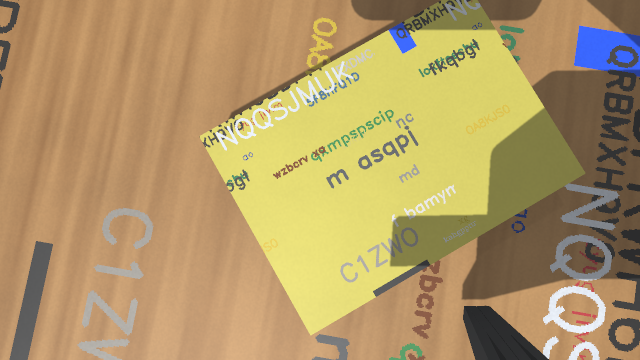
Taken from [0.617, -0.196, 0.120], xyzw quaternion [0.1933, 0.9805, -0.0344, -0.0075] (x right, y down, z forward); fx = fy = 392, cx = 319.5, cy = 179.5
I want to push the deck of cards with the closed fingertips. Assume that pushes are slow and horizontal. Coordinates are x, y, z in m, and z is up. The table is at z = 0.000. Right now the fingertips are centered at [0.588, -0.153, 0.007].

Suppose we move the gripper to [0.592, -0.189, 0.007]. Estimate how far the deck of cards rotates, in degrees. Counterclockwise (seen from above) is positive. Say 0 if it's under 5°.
0
